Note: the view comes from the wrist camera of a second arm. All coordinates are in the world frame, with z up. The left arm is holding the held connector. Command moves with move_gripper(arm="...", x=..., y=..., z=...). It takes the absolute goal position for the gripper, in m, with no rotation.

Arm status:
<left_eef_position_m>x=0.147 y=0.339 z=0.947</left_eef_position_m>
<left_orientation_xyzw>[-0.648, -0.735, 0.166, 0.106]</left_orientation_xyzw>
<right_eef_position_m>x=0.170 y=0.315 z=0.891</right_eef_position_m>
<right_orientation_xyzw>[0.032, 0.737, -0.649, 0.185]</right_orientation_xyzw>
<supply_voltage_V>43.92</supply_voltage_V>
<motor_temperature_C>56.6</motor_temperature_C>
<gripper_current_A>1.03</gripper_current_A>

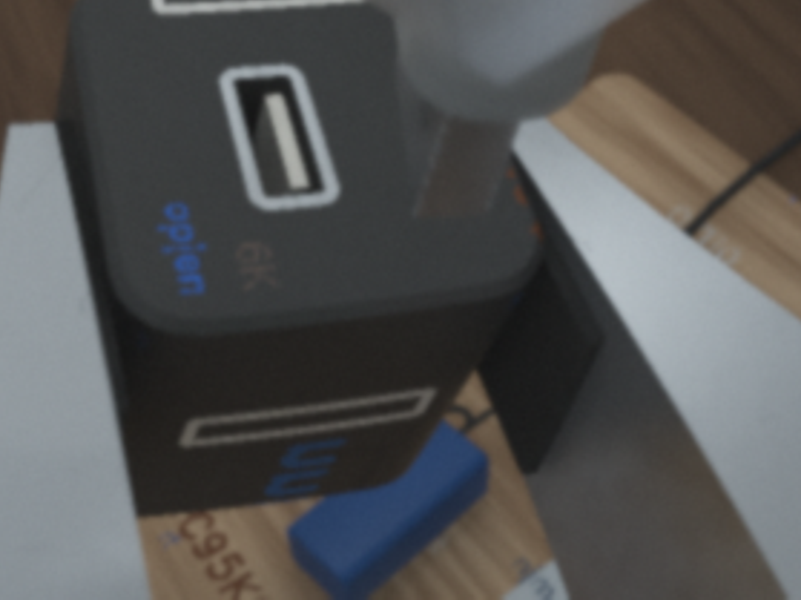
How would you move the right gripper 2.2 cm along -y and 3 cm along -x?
move_gripper(arm="right", x=0.140, y=0.293, z=0.891)

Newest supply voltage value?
43.92 V
